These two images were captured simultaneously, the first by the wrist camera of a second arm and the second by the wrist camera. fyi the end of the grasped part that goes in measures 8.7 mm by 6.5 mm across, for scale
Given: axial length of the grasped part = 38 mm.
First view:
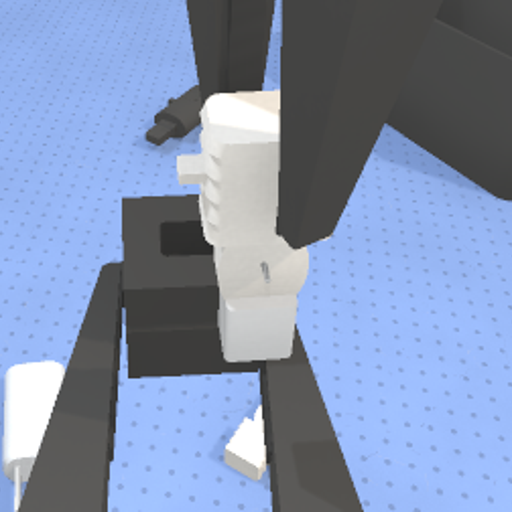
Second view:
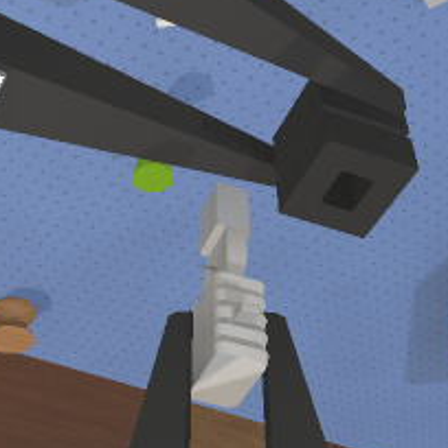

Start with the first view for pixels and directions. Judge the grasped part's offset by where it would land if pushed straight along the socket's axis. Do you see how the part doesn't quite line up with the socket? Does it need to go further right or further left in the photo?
It needs to go further left.
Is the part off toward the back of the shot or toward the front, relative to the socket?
Toward the front
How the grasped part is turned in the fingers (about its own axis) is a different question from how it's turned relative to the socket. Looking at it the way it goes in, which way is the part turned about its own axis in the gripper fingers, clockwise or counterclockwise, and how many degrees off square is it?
22° clockwise
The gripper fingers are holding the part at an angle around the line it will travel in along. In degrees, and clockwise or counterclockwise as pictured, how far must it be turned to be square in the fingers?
22 degrees, counterclockwise
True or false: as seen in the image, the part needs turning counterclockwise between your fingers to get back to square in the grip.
True
